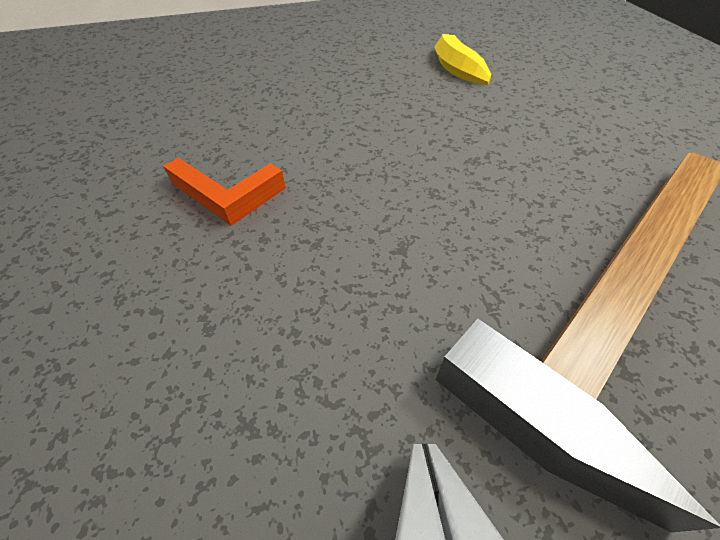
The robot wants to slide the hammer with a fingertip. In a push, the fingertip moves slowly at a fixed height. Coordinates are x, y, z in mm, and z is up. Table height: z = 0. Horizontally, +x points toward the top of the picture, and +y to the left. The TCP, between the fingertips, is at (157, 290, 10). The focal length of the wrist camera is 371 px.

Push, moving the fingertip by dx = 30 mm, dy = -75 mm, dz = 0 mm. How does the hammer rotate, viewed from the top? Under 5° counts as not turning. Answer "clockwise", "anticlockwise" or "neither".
neither

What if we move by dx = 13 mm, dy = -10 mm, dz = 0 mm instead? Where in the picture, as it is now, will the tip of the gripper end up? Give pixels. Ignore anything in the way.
(442, 425)
